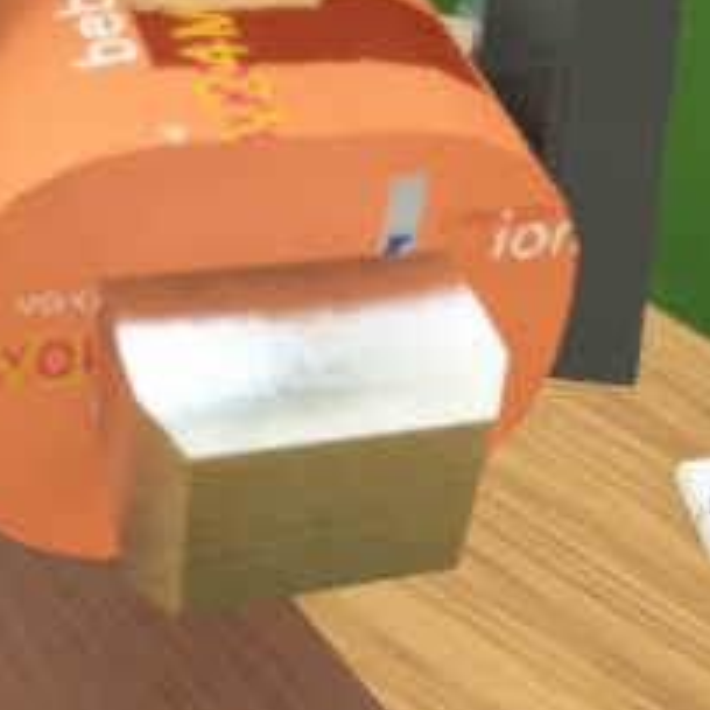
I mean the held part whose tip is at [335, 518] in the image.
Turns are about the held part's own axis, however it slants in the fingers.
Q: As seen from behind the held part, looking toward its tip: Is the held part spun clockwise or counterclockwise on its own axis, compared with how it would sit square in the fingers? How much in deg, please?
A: 14° clockwise
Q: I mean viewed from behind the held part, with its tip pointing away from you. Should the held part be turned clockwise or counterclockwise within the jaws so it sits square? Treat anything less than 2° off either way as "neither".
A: counterclockwise
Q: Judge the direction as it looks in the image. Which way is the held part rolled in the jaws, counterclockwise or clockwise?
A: counterclockwise
